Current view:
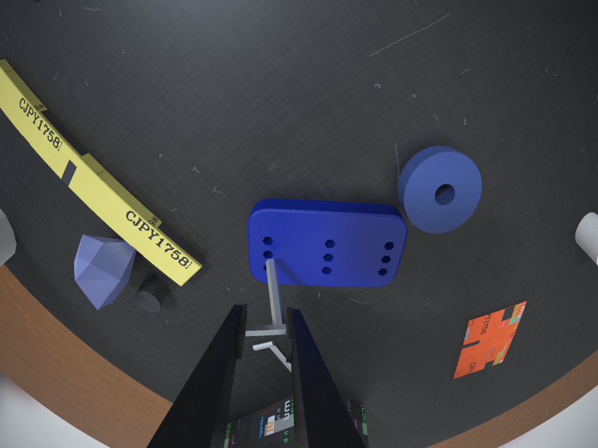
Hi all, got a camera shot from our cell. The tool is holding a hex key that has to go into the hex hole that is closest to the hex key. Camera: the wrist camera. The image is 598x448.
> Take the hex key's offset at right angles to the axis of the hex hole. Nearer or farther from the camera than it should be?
nearer

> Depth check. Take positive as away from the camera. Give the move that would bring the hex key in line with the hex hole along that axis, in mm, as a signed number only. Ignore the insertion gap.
+1.5

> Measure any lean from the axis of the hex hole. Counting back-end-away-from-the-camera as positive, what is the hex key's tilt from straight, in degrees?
8 degrees

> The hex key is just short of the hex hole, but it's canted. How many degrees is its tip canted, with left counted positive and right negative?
+12°

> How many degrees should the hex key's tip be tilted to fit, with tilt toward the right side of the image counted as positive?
12°

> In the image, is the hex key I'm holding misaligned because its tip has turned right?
No

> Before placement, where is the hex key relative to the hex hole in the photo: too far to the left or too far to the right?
It's too far to the right.

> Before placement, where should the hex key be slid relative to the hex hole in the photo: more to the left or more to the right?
It should be slid more to the left.
